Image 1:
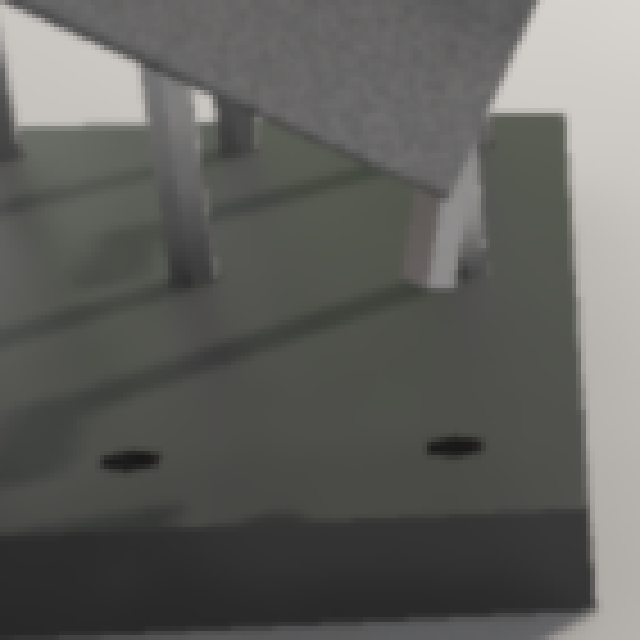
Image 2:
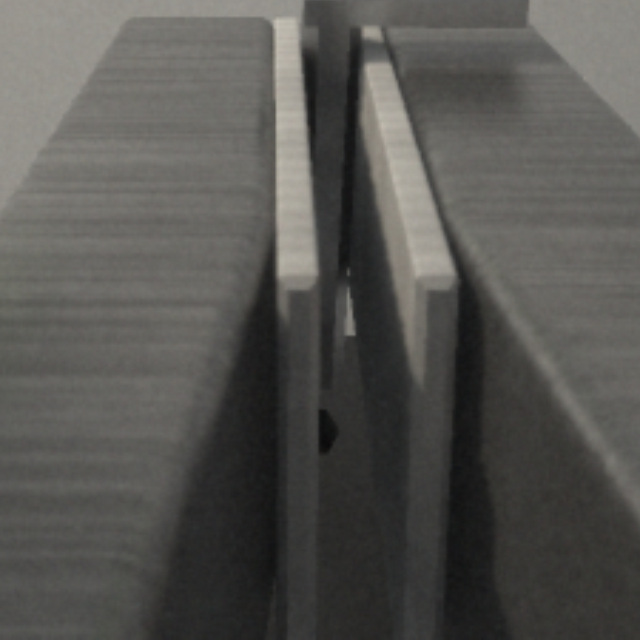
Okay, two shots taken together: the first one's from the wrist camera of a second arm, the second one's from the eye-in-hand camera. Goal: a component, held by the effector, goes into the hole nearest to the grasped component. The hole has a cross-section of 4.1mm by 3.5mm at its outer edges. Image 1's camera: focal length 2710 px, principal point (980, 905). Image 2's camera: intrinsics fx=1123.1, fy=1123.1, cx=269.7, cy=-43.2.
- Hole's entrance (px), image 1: (454, 446)
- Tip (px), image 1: (428, 283)
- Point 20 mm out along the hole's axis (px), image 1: (423, 120)
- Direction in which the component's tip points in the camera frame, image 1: [-0.24, 0.86, 0.46]
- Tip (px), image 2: (317, 374)
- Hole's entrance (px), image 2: (314, 431)
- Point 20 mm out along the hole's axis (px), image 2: (322, 293)
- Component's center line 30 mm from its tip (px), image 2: (333, 15)
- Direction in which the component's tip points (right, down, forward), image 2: [-0.01, 0.87, 0.48]
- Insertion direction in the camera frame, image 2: [0.00, 0.74, 0.68]
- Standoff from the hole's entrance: 10.3 mm
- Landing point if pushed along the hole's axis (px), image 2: (313, 439)
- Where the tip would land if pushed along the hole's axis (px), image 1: (444, 446)

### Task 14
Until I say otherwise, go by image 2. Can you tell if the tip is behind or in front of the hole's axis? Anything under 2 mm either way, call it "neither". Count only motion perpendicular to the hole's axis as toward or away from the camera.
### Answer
neither

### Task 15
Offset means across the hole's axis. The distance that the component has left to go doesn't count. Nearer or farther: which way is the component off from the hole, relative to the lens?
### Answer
Nearer

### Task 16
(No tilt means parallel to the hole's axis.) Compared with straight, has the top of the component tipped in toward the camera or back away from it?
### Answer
It has tipped 13.5 degrees back away from the camera.

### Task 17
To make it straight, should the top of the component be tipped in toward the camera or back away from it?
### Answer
It should be tipped 13.5 degrees in toward the camera.

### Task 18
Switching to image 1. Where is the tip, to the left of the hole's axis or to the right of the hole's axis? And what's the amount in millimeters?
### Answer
Left, 0.7 mm
